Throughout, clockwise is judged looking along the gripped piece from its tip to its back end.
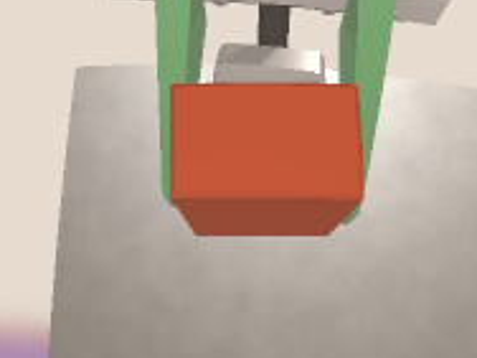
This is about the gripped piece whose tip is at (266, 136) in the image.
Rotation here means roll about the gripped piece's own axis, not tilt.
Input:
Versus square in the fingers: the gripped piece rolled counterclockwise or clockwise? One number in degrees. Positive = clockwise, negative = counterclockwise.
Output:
-6

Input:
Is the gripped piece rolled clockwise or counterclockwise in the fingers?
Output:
Counterclockwise

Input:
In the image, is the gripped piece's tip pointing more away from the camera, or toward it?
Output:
Toward
